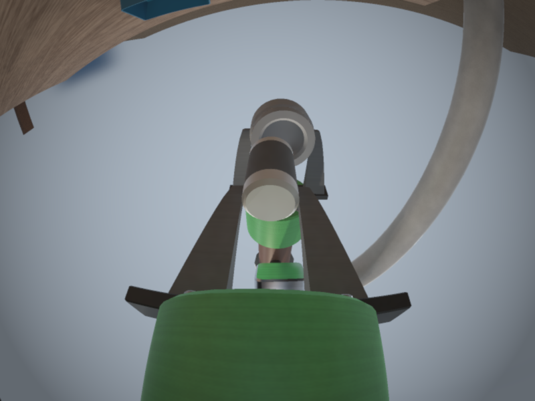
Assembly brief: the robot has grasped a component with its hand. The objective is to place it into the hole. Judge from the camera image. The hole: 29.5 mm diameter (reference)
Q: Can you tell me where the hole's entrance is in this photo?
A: (283, 141)
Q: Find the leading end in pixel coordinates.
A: (271, 154)
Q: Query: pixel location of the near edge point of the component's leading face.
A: (269, 138)
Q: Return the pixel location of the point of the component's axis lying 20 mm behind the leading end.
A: (271, 173)
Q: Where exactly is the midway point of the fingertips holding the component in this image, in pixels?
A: (270, 188)
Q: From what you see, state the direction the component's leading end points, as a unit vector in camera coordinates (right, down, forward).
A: [0.02, -0.67, 0.74]
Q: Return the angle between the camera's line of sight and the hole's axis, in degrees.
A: 25
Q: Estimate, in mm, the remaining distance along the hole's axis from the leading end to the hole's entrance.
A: 18.7 mm
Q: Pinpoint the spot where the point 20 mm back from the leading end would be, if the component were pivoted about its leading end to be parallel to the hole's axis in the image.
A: (272, 172)
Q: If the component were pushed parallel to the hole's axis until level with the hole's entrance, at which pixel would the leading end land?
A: (270, 141)
